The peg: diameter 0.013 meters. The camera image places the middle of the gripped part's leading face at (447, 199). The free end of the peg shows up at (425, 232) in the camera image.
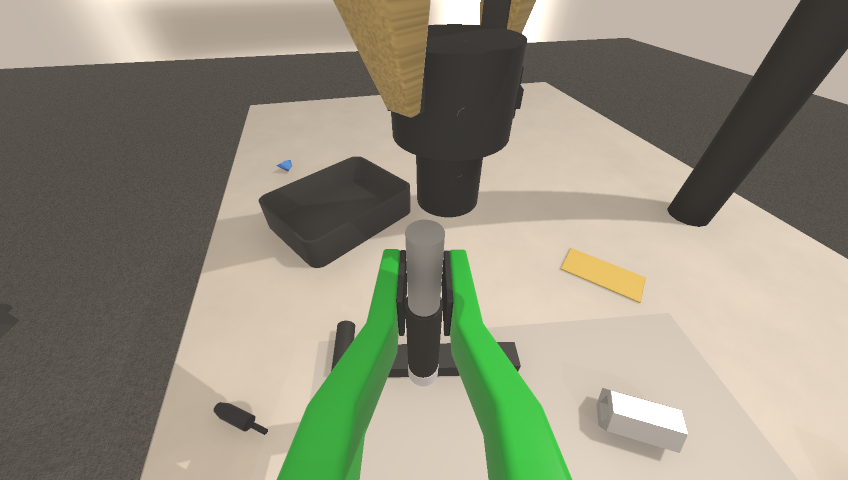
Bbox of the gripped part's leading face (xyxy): [417, 183, 477, 217]
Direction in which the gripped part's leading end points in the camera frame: [0.01, 0.74, 0.68]
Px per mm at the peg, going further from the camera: 2.1
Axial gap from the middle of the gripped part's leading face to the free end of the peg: 2.6 mm
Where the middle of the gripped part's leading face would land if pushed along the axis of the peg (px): (446, 205)
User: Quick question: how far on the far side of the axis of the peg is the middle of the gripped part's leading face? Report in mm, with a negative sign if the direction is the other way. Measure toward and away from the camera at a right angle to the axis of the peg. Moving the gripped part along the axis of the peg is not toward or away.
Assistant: 15.1
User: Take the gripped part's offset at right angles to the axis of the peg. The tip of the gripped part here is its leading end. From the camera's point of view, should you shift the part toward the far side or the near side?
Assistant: The near side
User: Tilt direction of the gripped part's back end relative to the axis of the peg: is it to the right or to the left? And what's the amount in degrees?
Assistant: 1° left
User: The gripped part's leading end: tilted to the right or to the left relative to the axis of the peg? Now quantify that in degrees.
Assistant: 1° right
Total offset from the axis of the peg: 16.6 mm
